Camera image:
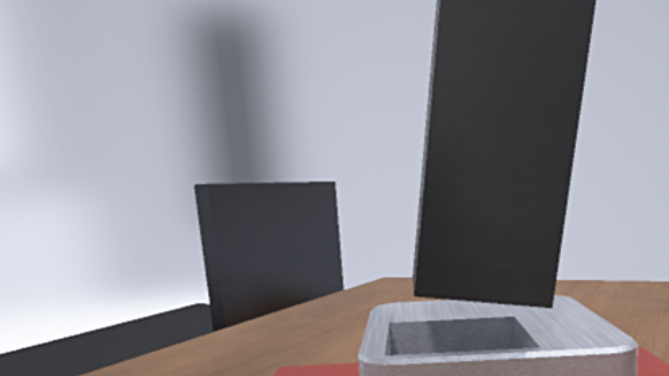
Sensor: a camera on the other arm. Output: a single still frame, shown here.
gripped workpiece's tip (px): [475, 291]
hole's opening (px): [456, 333]
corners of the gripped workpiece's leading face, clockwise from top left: [412, 277], [526, 287], [552, 308], [413, 296]
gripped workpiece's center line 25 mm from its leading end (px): [484, 214]
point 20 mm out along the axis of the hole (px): [454, 274]
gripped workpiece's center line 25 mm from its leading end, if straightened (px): [473, 214]
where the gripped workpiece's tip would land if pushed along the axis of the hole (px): [476, 333]
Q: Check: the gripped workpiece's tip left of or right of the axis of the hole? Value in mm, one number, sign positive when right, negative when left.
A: 6.8
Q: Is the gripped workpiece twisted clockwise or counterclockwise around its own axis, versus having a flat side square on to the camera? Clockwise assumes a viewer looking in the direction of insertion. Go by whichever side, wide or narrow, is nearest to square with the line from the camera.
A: counterclockwise
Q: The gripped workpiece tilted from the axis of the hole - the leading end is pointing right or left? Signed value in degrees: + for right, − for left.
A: -8
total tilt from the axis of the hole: 8°
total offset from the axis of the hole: 6.8 mm
